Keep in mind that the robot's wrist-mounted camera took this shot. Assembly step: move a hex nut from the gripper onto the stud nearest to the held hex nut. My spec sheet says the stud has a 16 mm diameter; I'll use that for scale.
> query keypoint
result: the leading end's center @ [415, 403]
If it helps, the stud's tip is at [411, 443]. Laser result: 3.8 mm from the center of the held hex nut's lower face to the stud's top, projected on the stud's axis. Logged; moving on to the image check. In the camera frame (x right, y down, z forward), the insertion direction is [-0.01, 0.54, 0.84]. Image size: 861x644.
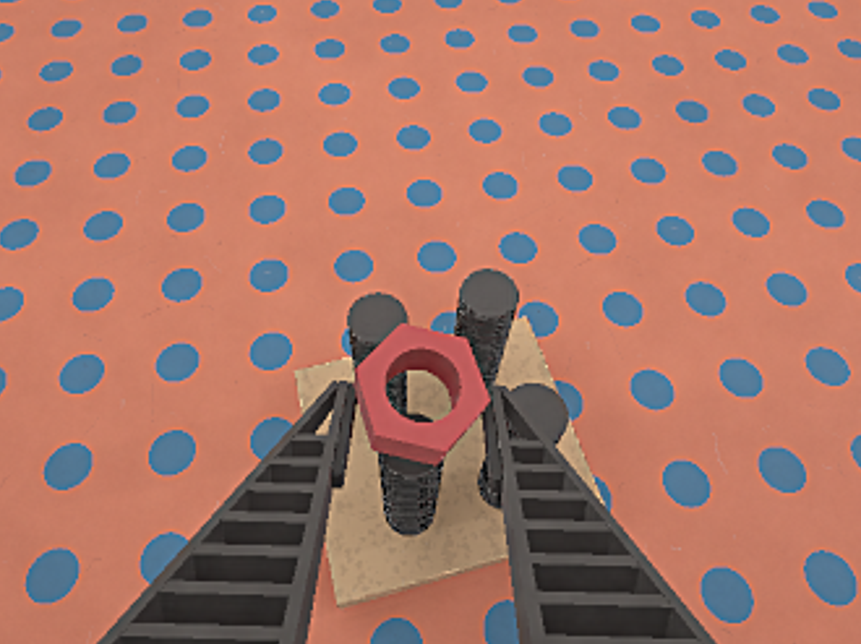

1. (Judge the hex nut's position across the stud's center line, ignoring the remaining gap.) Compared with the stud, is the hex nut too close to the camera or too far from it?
Too far
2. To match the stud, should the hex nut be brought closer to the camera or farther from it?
Closer
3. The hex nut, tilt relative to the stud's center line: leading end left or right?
Left
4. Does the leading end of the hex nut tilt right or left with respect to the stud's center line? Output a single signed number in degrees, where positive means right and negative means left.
-6
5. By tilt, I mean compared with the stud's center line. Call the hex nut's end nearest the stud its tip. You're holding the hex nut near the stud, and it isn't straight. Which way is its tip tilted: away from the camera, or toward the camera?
away
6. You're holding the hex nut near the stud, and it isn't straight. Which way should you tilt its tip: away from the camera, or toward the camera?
toward
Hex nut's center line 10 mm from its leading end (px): [421, 389]
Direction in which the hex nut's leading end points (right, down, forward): [-0.11, 0.47, 0.88]
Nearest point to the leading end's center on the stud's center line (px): [411, 438]
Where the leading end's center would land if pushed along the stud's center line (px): [415, 409]
